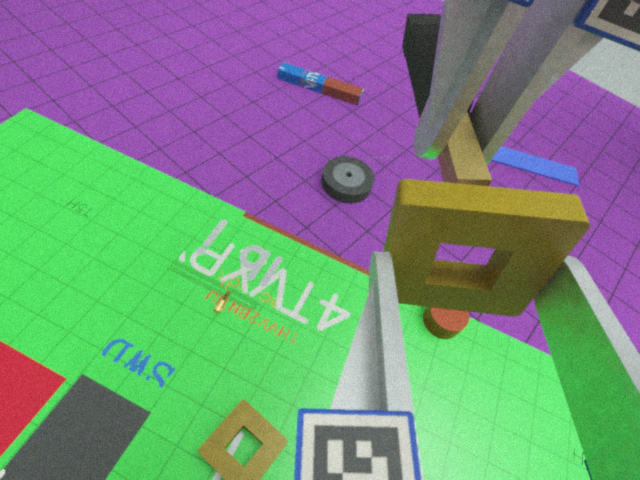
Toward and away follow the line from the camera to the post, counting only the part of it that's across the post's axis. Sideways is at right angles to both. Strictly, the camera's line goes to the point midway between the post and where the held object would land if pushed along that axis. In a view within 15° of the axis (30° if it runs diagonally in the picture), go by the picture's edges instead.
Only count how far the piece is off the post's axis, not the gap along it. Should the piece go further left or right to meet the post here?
right
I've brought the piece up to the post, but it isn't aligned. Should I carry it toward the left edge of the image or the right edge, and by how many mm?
The right edge, 4.3 mm
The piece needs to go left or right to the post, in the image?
Right
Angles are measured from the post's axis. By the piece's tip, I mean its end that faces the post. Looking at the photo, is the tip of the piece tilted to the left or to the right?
To the right.
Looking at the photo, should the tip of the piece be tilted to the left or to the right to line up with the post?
To the left.
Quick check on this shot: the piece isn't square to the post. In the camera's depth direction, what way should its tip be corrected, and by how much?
Toward the camera, 3°
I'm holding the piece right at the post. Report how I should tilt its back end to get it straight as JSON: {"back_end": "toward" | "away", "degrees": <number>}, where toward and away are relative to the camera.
{"back_end": "away", "degrees": 3}
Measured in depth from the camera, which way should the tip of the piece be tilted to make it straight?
Toward the camera
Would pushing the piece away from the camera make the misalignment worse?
Yes
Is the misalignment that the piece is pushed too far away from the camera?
Yes
